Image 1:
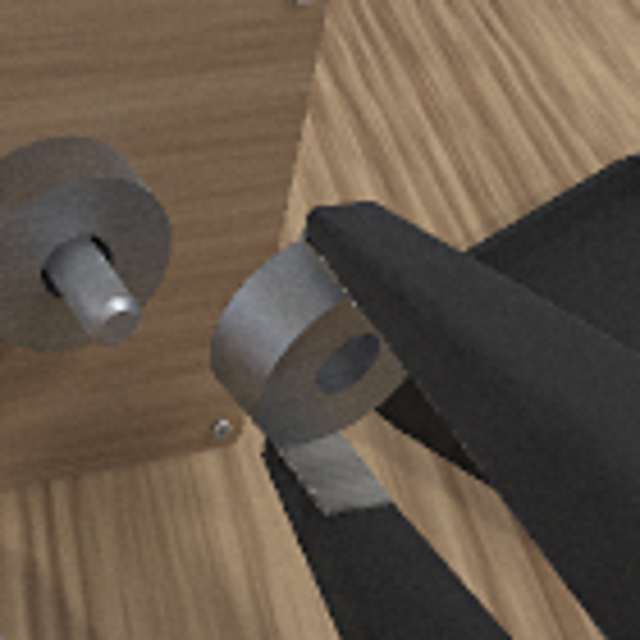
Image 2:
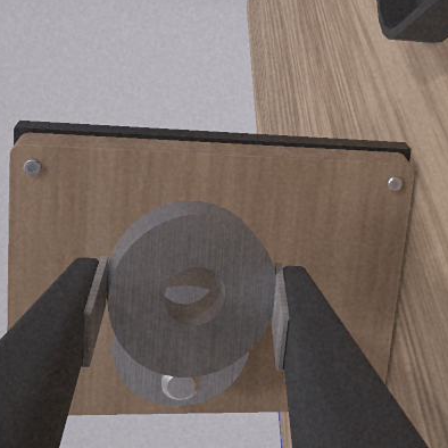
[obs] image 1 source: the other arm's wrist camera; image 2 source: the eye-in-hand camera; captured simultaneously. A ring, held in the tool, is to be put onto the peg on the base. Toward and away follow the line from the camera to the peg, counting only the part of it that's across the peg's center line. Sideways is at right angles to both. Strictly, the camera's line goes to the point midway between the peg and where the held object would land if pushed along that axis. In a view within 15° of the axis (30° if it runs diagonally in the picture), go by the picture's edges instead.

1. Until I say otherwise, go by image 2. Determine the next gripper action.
Tilt the ring's tail end 8° left and 9° away from the camera, pivoting on its leading end. Move the ring 29.4 mm away from the camera. Then slide it straight on.

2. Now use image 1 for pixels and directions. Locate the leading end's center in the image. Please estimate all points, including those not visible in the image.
x=297, y=309

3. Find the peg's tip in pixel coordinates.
x=119, y=327

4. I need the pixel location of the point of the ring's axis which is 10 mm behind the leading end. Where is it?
x=335, y=350

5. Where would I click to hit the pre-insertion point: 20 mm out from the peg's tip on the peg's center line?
x=174, y=406

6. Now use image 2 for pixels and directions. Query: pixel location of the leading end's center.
x=186, y=276

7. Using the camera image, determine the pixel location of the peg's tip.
x=181, y=386

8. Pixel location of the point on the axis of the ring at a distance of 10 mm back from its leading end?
x=193, y=291

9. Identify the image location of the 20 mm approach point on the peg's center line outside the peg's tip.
x=179, y=443

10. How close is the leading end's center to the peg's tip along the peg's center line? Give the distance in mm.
3.5 mm

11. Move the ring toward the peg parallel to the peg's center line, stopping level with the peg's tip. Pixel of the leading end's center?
x=187, y=269

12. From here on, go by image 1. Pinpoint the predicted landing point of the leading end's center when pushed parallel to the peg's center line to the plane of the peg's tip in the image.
x=286, y=297

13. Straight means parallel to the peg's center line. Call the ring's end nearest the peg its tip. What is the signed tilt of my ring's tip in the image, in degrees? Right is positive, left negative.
-3°

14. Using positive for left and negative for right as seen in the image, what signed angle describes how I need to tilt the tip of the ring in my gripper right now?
-3°
